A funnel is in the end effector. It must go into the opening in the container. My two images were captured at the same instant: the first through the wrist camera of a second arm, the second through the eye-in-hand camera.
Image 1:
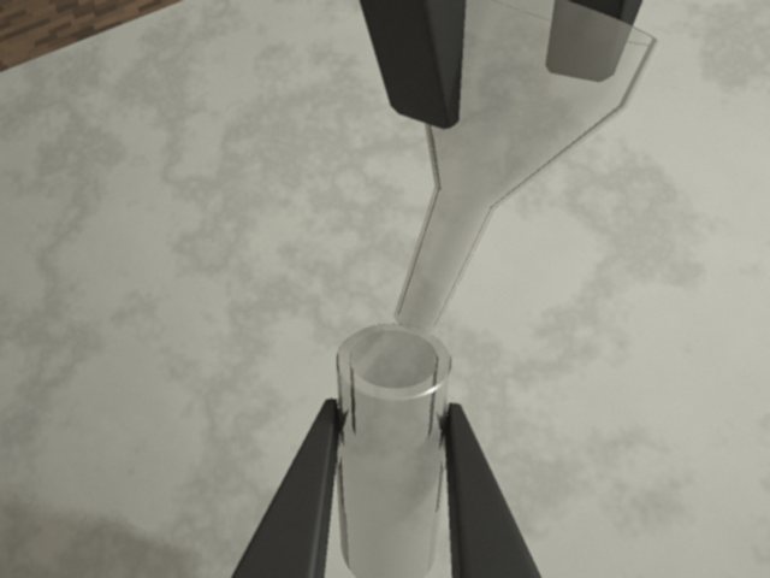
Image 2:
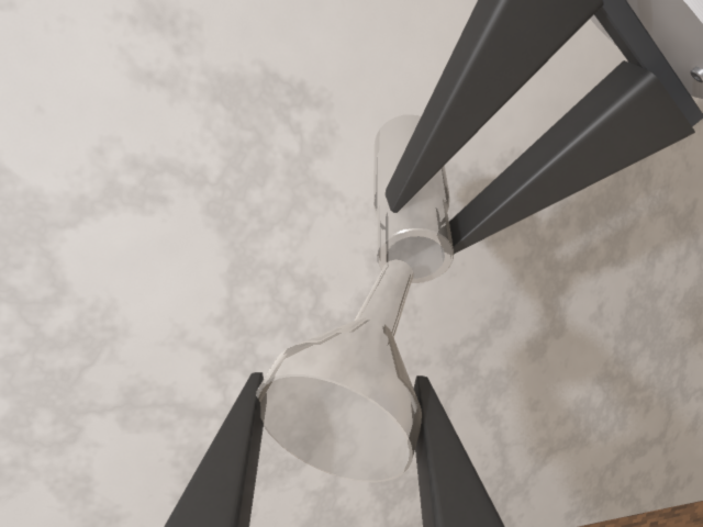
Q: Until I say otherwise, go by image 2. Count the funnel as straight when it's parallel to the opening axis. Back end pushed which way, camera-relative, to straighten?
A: Away from the camera.
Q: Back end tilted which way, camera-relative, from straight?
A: Toward the camera.
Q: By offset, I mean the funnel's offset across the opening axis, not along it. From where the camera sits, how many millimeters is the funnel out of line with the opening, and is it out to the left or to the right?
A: 5.9 mm, to the left
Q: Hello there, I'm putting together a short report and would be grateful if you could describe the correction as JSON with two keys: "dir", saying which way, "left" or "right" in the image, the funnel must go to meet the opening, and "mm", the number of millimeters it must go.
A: {"dir": "right", "mm": 5.9}
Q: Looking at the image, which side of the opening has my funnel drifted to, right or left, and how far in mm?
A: Left, 5.9 mm
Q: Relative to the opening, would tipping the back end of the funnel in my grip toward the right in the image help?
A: Yes
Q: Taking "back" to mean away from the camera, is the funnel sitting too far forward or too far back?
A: too far forward
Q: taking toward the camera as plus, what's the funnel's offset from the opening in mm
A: +1.1 mm
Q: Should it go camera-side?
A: No.
